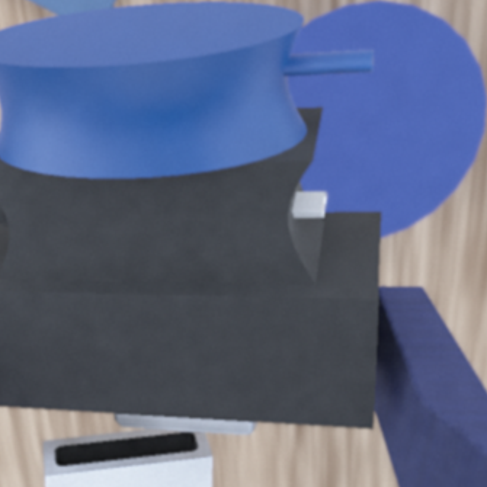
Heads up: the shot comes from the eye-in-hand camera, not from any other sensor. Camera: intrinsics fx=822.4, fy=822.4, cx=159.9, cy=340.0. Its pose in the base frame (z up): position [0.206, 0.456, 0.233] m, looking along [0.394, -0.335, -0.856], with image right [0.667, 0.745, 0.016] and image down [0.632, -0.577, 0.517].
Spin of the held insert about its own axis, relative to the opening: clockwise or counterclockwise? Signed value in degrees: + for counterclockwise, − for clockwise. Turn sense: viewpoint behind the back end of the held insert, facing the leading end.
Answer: -23
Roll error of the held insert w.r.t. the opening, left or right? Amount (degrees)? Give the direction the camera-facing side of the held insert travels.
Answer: left, 23°
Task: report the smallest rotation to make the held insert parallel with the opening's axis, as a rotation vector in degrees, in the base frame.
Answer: [-2, -2, -7]
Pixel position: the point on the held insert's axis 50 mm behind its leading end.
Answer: (141, 105)
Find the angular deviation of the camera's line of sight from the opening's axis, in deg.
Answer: 49°
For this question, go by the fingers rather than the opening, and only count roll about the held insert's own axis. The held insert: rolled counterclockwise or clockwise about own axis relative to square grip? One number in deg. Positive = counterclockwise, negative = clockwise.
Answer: -12
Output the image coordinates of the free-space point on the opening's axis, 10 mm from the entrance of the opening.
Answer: (124, 397)
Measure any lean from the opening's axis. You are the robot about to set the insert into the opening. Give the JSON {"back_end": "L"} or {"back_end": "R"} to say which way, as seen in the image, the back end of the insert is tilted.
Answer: {"back_end": "L"}
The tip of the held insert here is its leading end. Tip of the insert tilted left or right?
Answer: Right
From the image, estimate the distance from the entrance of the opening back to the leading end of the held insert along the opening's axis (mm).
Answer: 5.5 mm
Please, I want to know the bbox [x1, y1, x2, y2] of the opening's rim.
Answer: [54, 432, 197, 465]
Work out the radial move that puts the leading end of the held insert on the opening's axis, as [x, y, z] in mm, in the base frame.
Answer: [-6.2, -7.0, -0.3]
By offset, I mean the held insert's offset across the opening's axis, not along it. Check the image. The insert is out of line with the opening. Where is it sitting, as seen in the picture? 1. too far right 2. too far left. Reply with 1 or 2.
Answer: 1
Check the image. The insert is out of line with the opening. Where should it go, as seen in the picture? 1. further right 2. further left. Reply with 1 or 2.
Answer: 2
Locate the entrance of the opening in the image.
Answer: (126, 448)
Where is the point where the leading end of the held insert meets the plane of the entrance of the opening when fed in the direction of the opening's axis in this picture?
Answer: (185, 448)
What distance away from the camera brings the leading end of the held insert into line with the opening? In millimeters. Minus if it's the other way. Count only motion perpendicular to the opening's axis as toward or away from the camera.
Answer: 0.3
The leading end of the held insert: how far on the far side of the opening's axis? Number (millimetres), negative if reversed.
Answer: -0.3
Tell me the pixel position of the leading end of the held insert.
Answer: (186, 421)
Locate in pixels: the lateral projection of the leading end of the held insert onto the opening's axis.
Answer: (125, 421)
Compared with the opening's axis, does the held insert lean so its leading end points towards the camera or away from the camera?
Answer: away
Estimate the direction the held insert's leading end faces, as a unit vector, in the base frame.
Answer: [0.82, -0.56, -0.09]
